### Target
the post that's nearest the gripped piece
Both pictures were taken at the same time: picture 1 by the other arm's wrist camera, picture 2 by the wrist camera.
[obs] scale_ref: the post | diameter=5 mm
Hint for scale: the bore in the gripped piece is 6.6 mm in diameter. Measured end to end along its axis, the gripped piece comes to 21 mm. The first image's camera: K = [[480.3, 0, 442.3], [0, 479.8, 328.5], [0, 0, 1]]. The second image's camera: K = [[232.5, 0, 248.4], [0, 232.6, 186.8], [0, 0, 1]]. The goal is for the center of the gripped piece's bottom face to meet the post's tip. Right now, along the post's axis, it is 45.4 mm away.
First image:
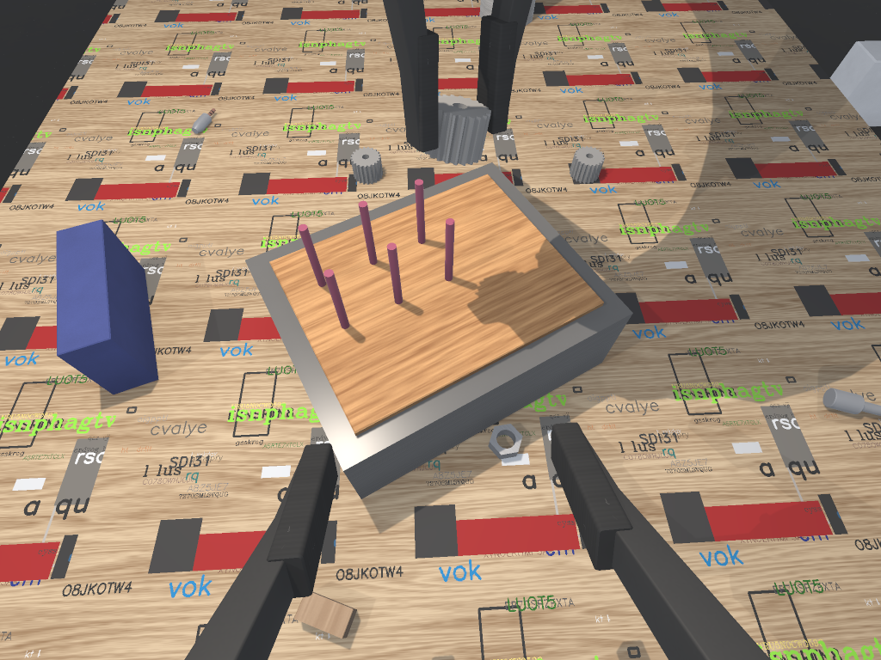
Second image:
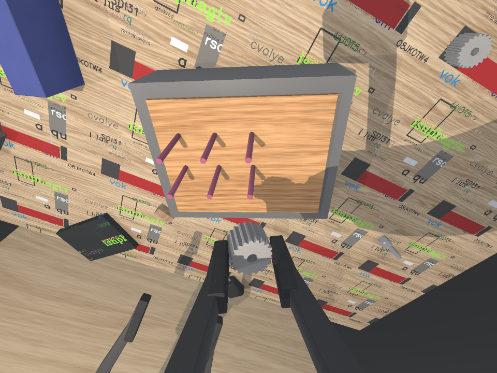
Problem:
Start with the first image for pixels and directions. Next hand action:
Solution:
Tilt the gripped piece's rear end 8° left and 17° closer to the camera, pivoting on its leading end. Shift the gripped piece 0.6 mm farther from the camera. Then guide it straight on.
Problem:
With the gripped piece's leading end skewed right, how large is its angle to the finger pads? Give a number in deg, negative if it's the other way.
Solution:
-9
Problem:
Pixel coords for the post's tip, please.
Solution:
[450, 221]
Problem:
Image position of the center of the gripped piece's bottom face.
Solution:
[452, 152]
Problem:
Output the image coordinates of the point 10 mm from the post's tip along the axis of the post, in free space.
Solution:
[450, 208]
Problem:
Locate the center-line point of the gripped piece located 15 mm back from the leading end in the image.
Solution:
[457, 118]
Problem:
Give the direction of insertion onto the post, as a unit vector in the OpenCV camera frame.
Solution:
[0.00, 0.52, 0.85]
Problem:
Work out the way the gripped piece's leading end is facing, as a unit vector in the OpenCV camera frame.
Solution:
[-0.16, 0.73, 0.67]
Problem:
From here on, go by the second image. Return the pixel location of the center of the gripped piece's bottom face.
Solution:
[245, 237]
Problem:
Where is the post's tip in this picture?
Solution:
[250, 197]
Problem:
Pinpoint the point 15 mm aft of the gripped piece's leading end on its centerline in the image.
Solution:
[250, 252]
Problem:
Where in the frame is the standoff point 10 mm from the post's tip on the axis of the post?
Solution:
[249, 204]
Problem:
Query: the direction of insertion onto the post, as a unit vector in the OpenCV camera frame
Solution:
[0.06, -0.58, 0.81]
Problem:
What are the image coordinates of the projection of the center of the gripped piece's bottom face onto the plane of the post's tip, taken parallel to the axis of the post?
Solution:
[249, 197]
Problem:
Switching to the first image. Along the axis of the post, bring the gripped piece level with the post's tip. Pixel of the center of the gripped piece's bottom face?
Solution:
[450, 222]
